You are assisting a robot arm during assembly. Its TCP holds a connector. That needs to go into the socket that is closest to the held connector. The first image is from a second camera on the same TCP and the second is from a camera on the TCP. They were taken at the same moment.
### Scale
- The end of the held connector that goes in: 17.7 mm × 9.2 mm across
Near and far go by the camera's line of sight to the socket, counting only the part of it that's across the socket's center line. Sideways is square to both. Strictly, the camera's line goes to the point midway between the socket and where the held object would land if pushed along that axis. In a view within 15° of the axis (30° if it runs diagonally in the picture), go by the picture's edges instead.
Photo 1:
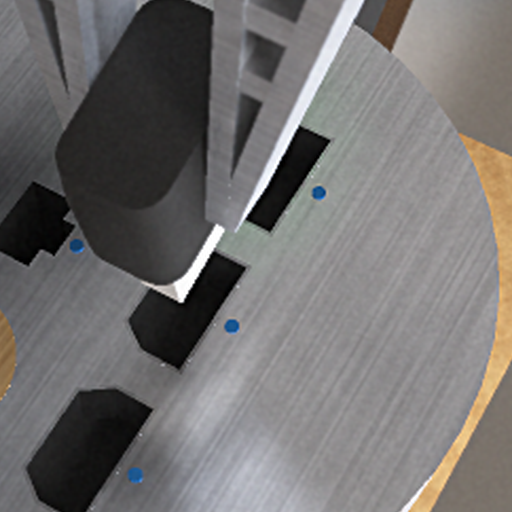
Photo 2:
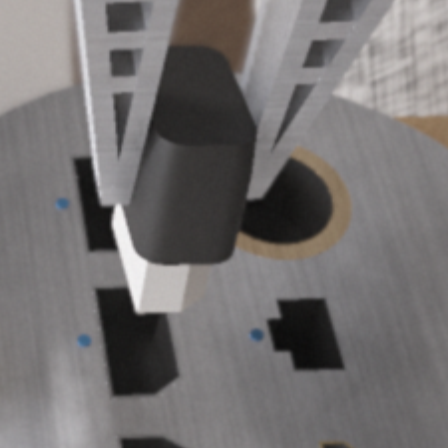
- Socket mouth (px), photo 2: (137, 339)
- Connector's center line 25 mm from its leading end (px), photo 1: (156, 117)
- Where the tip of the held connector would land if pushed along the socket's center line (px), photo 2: (137, 340)
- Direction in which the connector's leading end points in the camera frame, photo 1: [0.14, 0.18, 0.97]
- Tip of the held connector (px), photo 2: (158, 267)
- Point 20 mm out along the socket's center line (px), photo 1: (184, 215)
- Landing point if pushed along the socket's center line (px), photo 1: (182, 301)

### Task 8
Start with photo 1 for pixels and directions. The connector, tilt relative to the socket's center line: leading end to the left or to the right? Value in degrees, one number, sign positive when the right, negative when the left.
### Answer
+6.9
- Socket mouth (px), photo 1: (182, 301)

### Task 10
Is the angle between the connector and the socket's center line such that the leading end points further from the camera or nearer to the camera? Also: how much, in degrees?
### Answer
Further, 10.7°

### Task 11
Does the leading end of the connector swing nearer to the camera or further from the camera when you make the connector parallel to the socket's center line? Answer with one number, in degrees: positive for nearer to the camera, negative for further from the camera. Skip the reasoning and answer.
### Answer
+10.7
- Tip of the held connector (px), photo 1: (185, 224)
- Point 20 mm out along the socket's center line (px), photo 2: (161, 258)
